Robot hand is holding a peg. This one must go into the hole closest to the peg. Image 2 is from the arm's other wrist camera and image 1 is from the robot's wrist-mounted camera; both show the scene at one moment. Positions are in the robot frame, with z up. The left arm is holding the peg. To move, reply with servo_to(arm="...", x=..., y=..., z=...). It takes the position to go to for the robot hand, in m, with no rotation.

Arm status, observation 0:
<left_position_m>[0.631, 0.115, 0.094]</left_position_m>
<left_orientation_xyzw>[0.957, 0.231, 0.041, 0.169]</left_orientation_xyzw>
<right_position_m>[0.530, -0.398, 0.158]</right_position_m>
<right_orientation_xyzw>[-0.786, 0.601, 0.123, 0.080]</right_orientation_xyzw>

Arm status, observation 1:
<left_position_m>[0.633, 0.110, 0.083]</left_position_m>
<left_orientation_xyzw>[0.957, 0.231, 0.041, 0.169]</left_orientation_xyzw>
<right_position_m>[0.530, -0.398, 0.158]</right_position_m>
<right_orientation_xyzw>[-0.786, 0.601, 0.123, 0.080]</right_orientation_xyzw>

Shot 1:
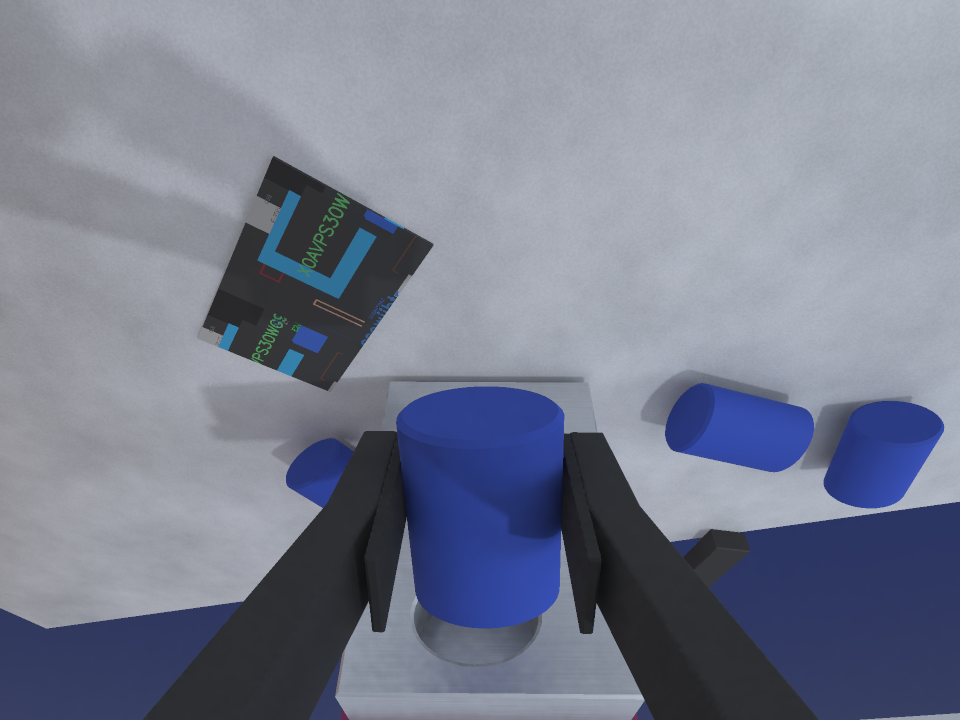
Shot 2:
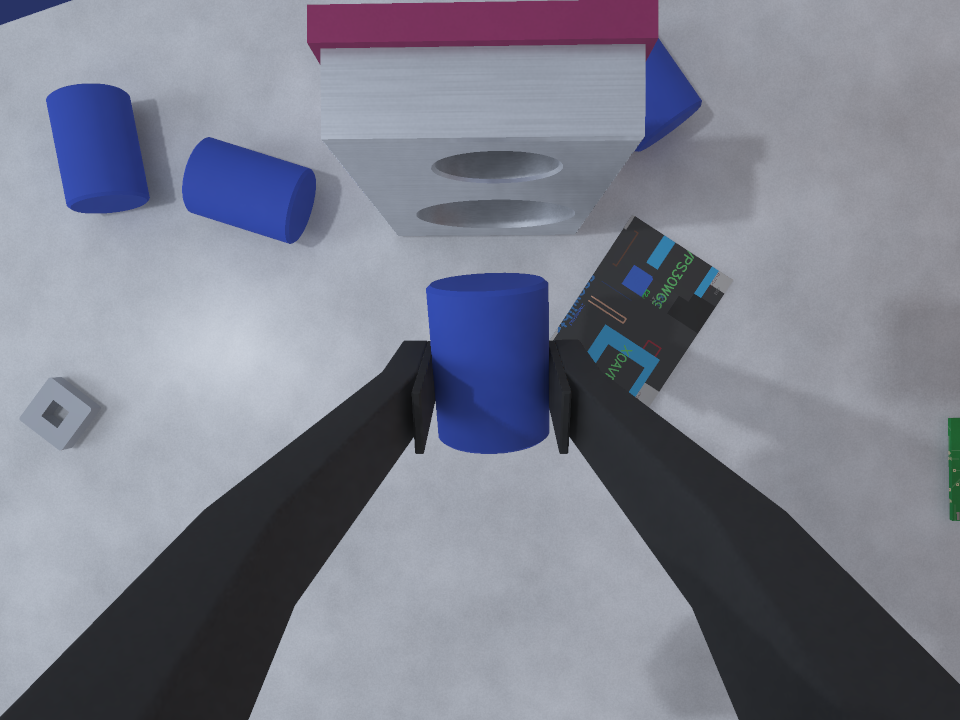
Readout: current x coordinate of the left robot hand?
0.633 m
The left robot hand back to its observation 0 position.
servo_to(arm="left", x=0.631, y=0.115, z=0.094)
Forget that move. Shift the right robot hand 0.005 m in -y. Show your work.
Now at [0.530, -0.398, 0.158]
Move by [0.000, -0.005, 0.000]
x: 0.530 + 0.000 = 0.530
y: -0.398 - 0.005 = -0.403
z: 0.158 + 0.000 = 0.158
Final answer: servo_to(arm="right", x=0.530, y=-0.403, z=0.158)
